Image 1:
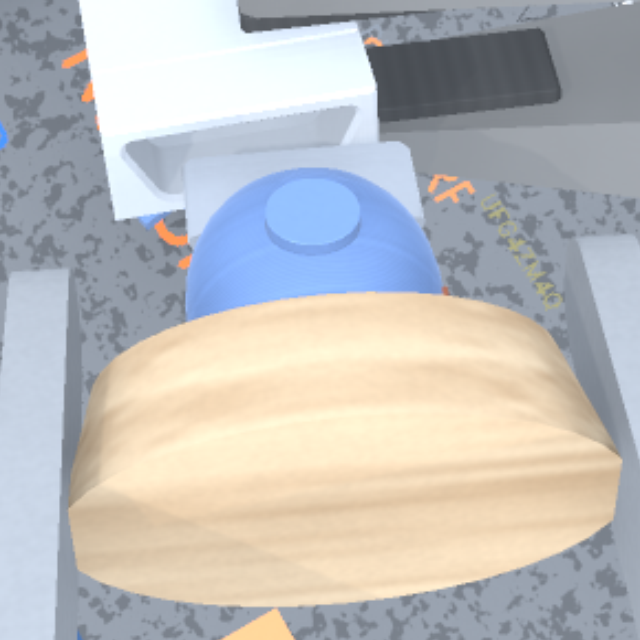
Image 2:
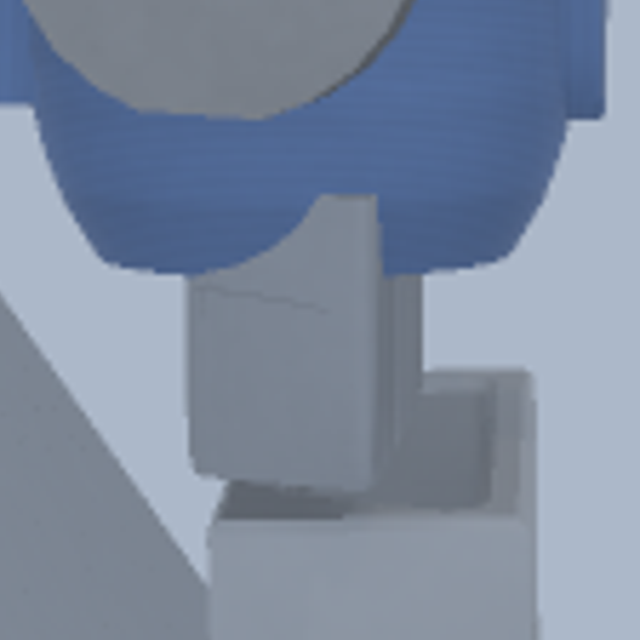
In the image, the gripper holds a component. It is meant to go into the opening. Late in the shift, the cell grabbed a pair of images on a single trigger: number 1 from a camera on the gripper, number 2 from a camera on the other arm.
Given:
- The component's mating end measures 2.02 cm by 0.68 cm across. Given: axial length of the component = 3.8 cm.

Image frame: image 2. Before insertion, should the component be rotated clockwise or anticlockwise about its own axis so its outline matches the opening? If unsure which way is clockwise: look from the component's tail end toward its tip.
anticlockwise
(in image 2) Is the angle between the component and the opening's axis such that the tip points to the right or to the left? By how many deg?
left, 1°
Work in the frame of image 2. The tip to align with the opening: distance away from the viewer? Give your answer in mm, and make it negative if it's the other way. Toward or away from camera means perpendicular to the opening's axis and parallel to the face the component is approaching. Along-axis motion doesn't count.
4.1
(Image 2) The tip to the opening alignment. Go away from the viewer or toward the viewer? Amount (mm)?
away, 4.1 mm
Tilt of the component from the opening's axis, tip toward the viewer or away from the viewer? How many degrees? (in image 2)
toward, 4°
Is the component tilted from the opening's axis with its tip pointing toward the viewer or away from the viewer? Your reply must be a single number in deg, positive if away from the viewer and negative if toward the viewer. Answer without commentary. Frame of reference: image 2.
-4
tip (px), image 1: [295, 176]
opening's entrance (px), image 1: [244, 157]
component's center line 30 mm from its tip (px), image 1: [334, 434]
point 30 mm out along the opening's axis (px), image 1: [305, 414]
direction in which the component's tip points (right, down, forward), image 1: [-0.09, -0.69, 0.72]
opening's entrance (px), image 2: [384, 438]
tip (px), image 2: [307, 444]
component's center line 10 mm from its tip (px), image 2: [305, 167]
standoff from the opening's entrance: 0.8 mm
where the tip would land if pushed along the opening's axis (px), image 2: [308, 466]
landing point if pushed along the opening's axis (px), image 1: [293, 170]
